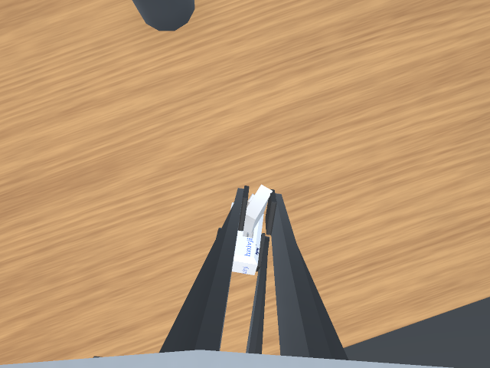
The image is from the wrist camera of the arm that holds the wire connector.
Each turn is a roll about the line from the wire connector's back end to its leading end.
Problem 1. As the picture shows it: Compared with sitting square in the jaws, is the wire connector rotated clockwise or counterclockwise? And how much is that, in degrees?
Clockwise, 23°
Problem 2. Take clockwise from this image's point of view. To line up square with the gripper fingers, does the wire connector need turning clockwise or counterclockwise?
Counterclockwise
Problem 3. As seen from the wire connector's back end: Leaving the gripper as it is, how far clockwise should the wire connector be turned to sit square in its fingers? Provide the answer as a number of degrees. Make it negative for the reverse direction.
-23
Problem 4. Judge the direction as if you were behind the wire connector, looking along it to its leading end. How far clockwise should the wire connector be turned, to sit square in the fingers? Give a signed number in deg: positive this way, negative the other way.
-23
